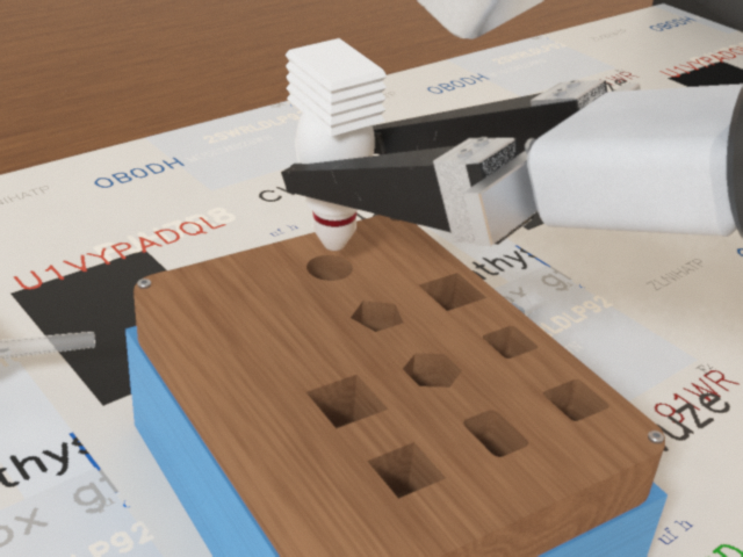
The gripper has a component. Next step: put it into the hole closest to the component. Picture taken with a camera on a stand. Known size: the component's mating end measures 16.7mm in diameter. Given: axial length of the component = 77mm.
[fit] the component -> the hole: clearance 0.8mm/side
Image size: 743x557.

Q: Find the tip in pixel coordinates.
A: (334, 244)
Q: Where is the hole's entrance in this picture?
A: (329, 267)
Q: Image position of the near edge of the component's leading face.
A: (334, 250)
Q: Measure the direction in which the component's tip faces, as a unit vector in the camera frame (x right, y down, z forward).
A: [-0.02, 0.79, 0.61]
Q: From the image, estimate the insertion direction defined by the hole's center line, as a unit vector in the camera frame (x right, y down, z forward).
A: [-0.06, 0.83, 0.56]
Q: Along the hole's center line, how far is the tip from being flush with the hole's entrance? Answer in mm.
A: 12 mm
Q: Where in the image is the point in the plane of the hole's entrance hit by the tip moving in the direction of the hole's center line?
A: (333, 270)
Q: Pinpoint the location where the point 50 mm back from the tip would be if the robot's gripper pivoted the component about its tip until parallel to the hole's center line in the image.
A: (341, 126)
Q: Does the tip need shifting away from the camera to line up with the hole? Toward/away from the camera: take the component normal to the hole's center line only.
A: Yes
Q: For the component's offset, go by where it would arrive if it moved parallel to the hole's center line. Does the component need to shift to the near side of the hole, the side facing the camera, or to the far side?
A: far
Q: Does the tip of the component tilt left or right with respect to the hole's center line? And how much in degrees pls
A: Right, 2.4°
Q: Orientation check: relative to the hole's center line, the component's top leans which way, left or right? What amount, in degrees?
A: Left, 2.4°
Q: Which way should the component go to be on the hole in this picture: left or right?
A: left
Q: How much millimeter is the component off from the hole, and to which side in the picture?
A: 1 mm to the right
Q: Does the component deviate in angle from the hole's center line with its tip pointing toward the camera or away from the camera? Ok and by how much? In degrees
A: Away, 3.3°
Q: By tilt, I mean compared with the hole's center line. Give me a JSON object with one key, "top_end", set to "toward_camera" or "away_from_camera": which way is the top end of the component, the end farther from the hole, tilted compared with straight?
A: {"top_end": "toward_camera"}
